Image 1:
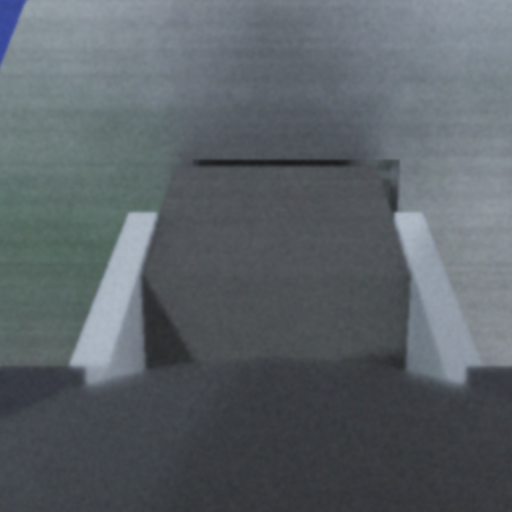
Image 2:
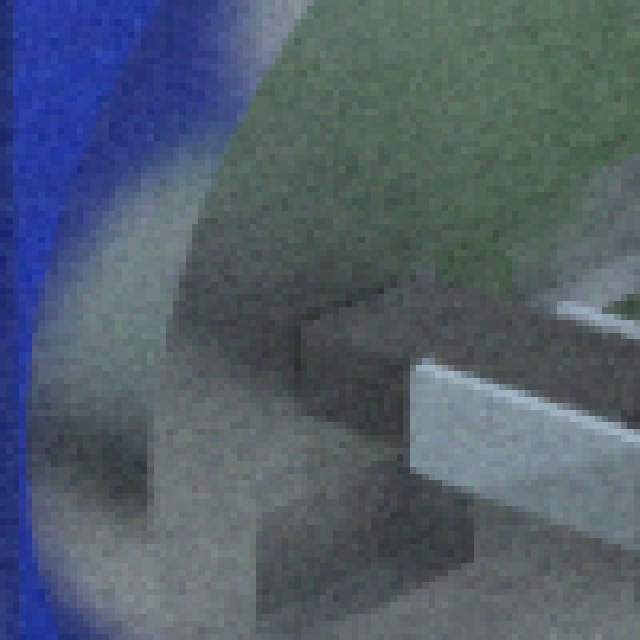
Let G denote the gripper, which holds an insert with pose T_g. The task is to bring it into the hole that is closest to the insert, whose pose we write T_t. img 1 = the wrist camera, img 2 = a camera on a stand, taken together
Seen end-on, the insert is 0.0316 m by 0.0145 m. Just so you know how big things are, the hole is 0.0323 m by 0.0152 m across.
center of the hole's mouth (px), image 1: [296, 206]
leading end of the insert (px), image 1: [275, 210]
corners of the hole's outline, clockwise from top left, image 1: [193, 159], [400, 159], [395, 250], [196, 250]
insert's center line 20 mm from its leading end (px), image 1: [275, 256]
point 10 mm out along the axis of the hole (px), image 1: [297, 227]
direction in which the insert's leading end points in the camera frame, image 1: [0.00, -0.39, 0.92]
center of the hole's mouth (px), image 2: [370, 333]
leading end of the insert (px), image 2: [364, 342]
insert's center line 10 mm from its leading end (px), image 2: [413, 358]
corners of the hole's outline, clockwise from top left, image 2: [305, 315], [435, 263], [433, 350], [304, 405]
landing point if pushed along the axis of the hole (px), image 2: [357, 340]
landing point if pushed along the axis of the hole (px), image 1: [275, 207]

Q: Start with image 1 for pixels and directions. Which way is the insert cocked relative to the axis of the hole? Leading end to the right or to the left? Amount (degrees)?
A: 0.1° left
